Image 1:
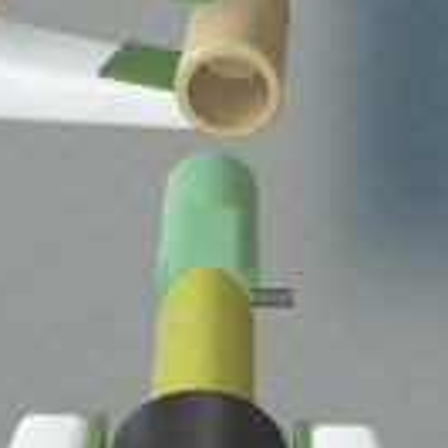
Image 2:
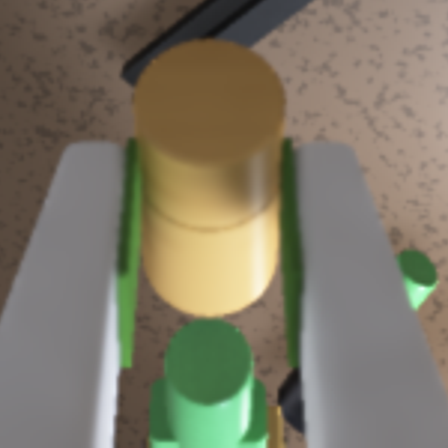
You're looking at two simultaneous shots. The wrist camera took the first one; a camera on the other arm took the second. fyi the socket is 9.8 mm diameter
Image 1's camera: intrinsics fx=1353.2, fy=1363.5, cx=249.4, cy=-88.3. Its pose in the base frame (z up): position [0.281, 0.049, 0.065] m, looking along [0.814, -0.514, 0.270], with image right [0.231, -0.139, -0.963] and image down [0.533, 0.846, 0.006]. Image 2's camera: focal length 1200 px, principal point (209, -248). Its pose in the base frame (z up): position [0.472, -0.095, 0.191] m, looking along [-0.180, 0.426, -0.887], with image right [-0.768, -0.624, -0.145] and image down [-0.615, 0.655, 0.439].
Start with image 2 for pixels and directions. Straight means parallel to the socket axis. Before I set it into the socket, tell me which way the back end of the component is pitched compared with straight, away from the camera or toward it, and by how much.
Away from the camera by 4°

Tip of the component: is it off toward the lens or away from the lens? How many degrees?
Toward the lens, 4°

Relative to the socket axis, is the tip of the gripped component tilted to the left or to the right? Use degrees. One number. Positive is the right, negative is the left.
0

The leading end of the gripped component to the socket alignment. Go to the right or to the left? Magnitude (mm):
Right, 0.1 mm
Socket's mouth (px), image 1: (228, 92)
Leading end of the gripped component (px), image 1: (211, 189)
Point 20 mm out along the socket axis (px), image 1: (213, 182)
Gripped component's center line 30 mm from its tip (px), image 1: (203, 386)
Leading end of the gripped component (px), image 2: (208, 360)
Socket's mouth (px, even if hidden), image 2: (209, 252)
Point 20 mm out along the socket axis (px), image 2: (209, 354)
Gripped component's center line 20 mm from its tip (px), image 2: (208, 431)
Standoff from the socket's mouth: 21.3 mm
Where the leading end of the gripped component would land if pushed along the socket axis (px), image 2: (208, 252)
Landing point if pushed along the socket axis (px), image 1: (228, 93)
